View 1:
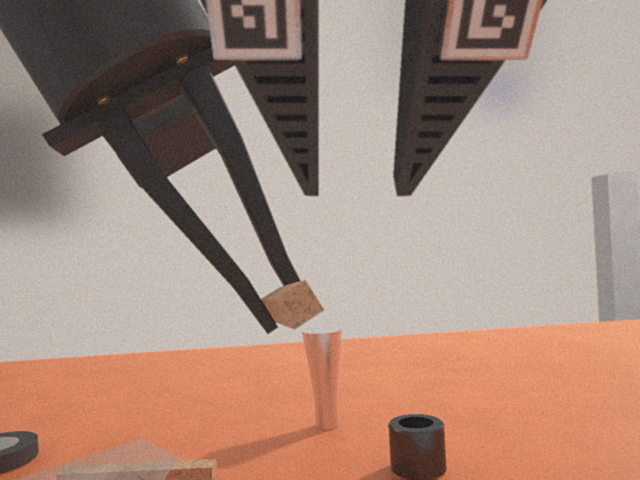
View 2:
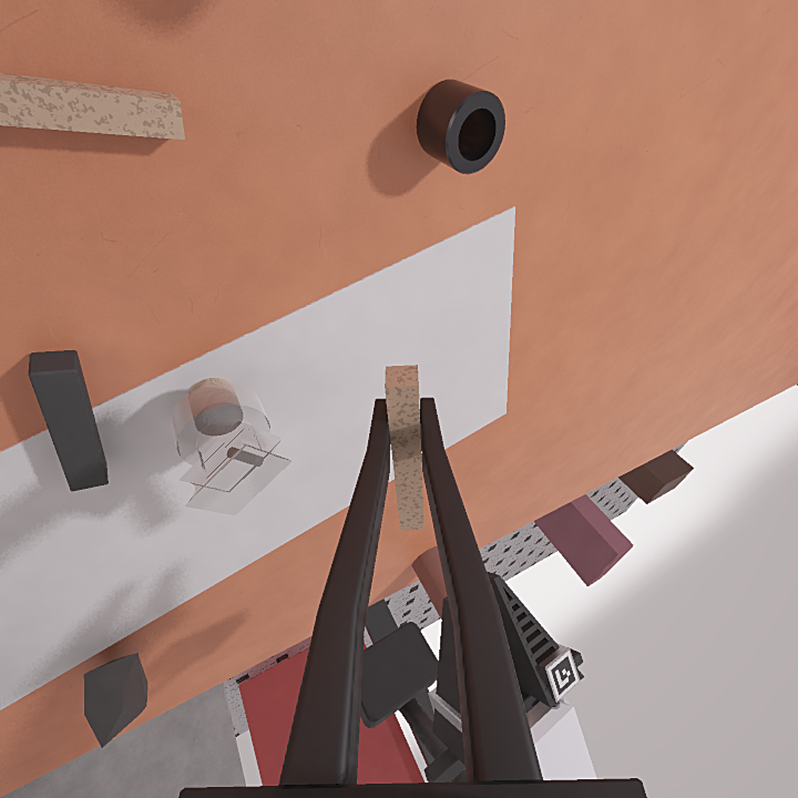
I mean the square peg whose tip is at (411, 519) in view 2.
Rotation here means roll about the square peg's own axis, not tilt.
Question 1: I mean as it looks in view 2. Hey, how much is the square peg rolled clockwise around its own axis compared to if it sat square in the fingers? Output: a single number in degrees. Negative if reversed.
0
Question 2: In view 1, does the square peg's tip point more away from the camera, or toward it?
Toward
